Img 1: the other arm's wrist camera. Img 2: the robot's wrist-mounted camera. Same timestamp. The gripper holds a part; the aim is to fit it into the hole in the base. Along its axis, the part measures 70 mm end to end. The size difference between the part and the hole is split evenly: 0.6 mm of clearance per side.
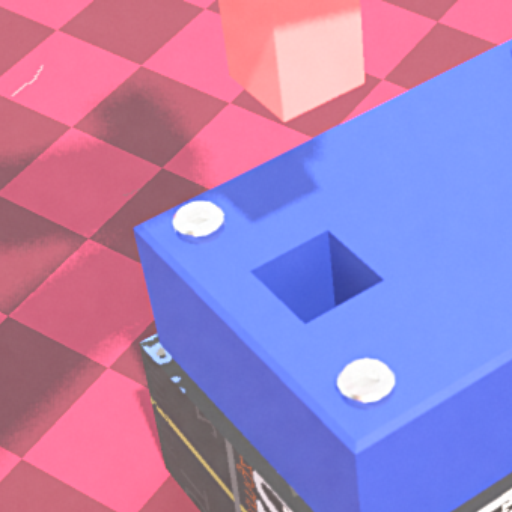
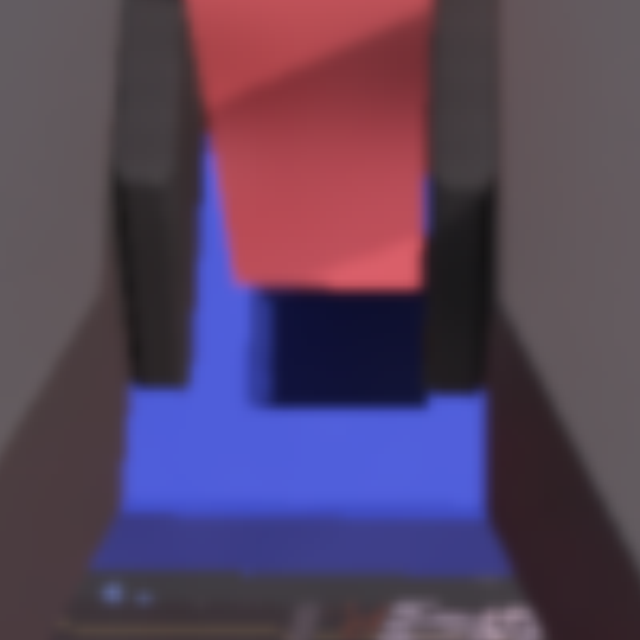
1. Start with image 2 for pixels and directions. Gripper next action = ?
It's lined up and straight, so slide it straight in.
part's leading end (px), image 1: (296, 81)
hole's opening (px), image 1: (316, 275)
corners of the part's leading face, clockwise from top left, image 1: (229, 77), (308, 40), (364, 84), (284, 124)
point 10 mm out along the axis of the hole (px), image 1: (309, 203)
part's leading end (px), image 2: (329, 198)
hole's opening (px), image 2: (339, 319)
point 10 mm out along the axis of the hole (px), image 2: (336, 275)
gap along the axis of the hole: 24.7 mm
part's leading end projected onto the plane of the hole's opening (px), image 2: (338, 318)
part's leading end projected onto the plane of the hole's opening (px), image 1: (317, 274)
